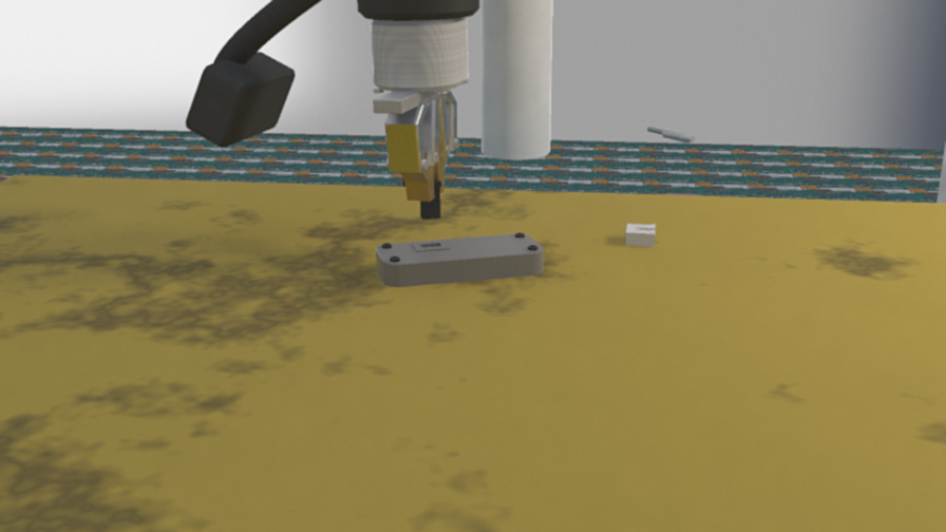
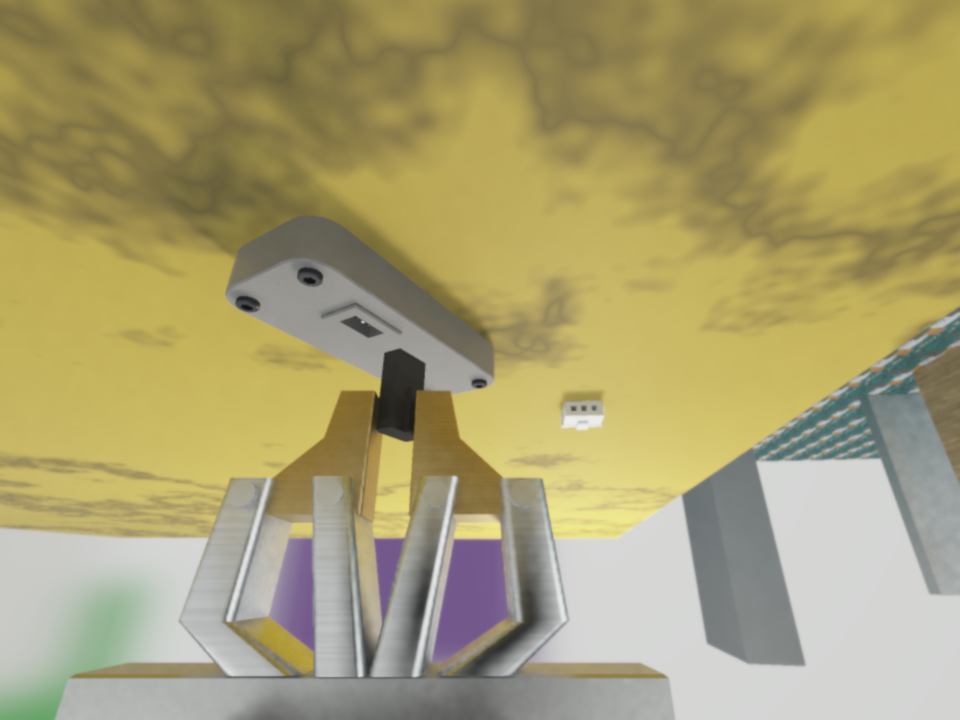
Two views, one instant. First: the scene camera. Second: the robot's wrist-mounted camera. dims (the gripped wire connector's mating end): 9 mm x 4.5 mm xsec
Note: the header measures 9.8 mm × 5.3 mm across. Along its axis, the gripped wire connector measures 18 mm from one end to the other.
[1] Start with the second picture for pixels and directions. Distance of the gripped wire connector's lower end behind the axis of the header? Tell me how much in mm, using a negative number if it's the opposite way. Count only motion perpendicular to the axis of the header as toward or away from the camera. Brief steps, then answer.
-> The second picture: tip at (405, 357), header at (362, 327)
The first picture: tip at (430, 218), header at (430, 245)
Let g be the gap along the axis, d the offset away from the second picture's camera, and s the offset to the right in the second picture
s ≈ 10.5 mm
In the second picture it looks 5.2 mm out along the axis: 0.88 g + 0.47 d - 0.02 s = 5.2
In the first picture it looks 0.0 mm across the axis (right is positive): 0.84 d + 0.54 s = 0.0
Solving: g = 9.8 mm, d = -6.8 mm
So: -6.8
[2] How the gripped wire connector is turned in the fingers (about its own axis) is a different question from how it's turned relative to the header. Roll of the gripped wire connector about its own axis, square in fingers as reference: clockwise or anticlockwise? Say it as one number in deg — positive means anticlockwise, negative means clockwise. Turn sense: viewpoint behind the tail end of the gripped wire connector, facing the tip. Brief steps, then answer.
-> Across its tip, its midline runs from (397, 359) to (413, 355)
Square in the fingers, that would run from (395, 357) to (415, 357)
So it's rolled about 31° anticlockwise
So: 31
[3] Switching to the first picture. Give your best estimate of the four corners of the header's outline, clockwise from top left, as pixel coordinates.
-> (419, 244), (439, 242), (442, 246), (422, 247)
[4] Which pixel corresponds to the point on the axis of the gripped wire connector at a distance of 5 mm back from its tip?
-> (430, 208)
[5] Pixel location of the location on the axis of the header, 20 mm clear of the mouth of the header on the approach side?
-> (430, 204)
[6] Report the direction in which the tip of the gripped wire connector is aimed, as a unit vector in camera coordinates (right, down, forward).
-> [0.00, 0.95, 0.33]
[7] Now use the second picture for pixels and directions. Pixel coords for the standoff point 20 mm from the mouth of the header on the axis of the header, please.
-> (351, 406)
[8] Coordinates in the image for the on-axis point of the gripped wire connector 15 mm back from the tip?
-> (399, 421)
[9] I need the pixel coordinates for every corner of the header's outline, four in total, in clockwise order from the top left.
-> (339, 321), (355, 315), (384, 333), (368, 338)
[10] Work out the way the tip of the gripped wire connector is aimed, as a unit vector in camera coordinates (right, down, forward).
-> [0.01, -0.91, 0.42]
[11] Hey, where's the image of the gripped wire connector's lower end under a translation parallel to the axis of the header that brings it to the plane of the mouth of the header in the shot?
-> (408, 319)
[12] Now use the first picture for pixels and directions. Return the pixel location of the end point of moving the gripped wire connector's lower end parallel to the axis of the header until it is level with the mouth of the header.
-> (430, 237)
